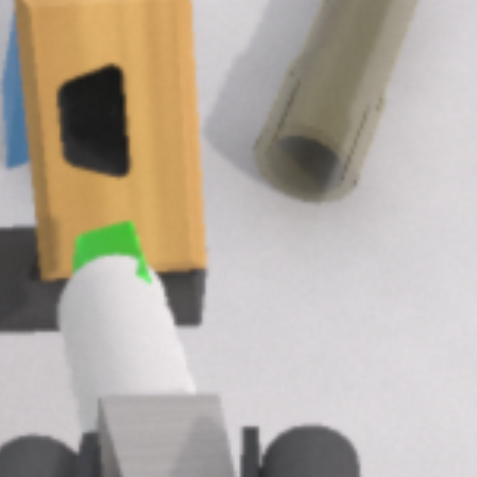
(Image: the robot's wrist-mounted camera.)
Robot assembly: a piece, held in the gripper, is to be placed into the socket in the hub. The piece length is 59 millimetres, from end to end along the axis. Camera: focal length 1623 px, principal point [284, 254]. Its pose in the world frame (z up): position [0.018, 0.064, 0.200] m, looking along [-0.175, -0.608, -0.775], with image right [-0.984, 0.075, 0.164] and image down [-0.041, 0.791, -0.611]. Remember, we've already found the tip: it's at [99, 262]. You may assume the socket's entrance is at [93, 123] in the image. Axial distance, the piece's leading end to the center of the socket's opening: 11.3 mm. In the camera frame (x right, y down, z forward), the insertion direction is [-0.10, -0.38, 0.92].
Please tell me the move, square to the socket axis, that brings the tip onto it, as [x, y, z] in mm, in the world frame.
[1.5, -6.1, 10.4]
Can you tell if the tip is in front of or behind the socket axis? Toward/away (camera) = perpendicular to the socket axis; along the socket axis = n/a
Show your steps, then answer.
Tip at [99, 262], socket at [93, 123]
Gap along the axis ≈ 11.3 mm
Pushed straight in, it lands at [99, 224]
Its miss has a component of 101.5 px away from the viewer
Scale that way ≈ 8.36 px/mm
Offset = 101.5 / 8.36 = 12.1 mm
=> behind
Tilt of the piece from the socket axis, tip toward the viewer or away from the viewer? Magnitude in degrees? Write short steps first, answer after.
Tip at [99, 262]
30 mm back along its center line: [138, 413]
If it were straight, that would be at [97, 387]
The difference has a component of 27.3 px away from the viewer
At about 9.75 px/mm, that's 27.3 / 9.75 = 2.8 mm
Its rear end leans asin(2.8 / 30) = 5° that way, so its tip points toward the viewer
=> 5 degrees toward
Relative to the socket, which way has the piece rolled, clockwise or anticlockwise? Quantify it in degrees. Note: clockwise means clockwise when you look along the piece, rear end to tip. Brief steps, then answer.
Across its tip, its midline runs from [76, 262] to [122, 262]
Matched to the socket, that would run from [76, 264] to [122, 259]
So it's rolled about 8° clockwise
=> 8 degrees clockwise
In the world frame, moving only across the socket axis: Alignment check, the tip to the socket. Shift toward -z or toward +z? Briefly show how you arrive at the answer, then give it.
Move to the right ≈ -1.0 mm, along [-1.00, 0.02, 0.06]
Move away from the viewer ≈ -12.1 mm, along [-0.04, 0.50, -0.86]
z: -1.0 × 0.06 + -12.1 × -0.86 = 10.3 mm
=> +z
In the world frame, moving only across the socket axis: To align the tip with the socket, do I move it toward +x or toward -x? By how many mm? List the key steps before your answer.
Move to the right ≈ -1.0 mm, along [-1.00, 0.02, 0.06]
Move away from the viewer ≈ -12.1 mm, along [-0.04, 0.50, -0.86]
x: -1.0 × -1.0 + -12.1 × -0.04 = 1.5 mm
=> 1.5 mm +x
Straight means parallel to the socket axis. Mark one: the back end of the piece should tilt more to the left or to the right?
left
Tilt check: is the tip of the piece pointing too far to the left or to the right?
left
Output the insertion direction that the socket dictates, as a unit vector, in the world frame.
[-0.05, -0.86, -0.50]
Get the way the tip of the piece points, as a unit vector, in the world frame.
[0.08, -0.90, -0.42]
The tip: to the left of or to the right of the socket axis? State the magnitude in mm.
1.0 mm right
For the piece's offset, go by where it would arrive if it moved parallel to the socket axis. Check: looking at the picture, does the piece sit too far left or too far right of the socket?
Too far right
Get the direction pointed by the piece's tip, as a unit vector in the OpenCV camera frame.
[-0.22, -0.46, 0.86]
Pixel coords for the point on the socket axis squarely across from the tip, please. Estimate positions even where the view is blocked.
[92, 155]
